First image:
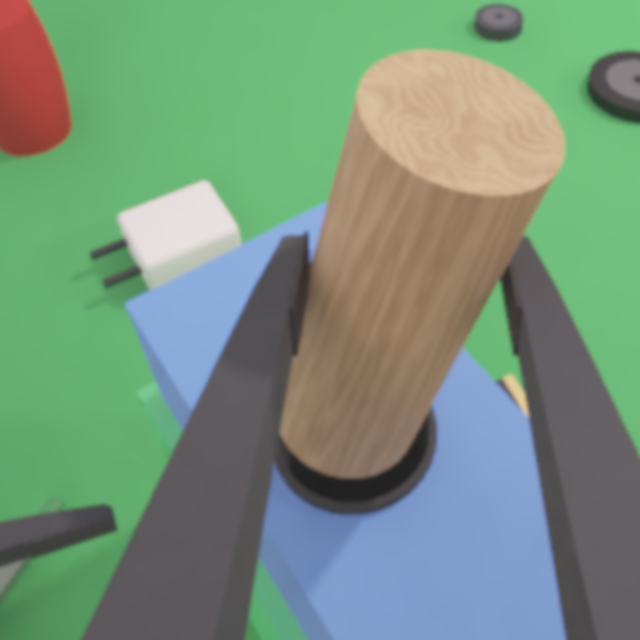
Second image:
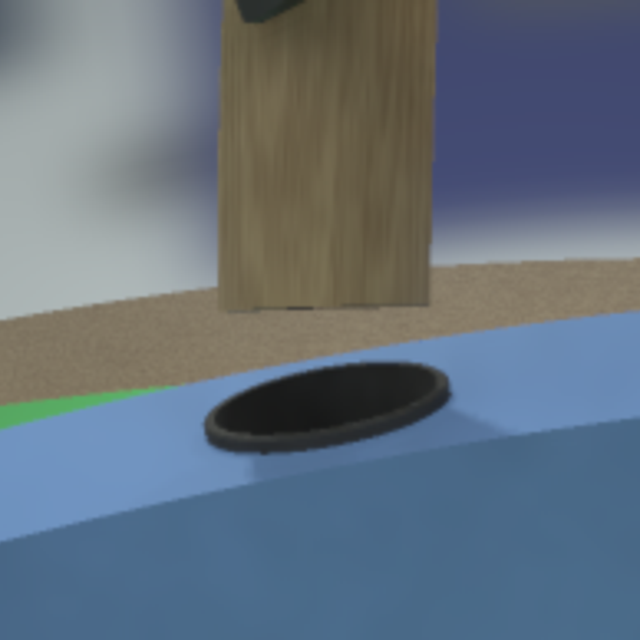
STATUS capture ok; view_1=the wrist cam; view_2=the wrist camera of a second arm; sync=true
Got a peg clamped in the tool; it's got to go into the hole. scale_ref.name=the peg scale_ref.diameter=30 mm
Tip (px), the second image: (324, 307)
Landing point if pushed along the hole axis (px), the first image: (349, 441)
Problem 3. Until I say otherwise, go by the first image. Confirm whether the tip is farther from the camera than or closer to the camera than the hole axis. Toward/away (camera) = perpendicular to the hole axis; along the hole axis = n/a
Closer
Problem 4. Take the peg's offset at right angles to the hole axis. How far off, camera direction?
2.8 mm too close to the camera.
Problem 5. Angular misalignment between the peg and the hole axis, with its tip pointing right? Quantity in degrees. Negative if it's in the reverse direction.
-14
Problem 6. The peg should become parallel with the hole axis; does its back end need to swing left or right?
Left
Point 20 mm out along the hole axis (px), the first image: (350, 379)
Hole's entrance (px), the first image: (354, 429)
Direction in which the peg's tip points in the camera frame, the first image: [-0.25, 0.69, 0.68]
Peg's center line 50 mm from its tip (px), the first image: (407, 255)
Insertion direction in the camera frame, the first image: [0.00, 0.71, 0.70]
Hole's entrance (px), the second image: (325, 395)
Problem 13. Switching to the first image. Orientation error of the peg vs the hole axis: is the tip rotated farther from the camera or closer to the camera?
Farther
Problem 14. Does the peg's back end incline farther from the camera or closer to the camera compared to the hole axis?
Closer
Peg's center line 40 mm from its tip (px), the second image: (328, 36)
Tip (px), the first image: (346, 408)
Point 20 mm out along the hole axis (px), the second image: (304, 265)
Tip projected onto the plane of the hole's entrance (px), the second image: (338, 397)
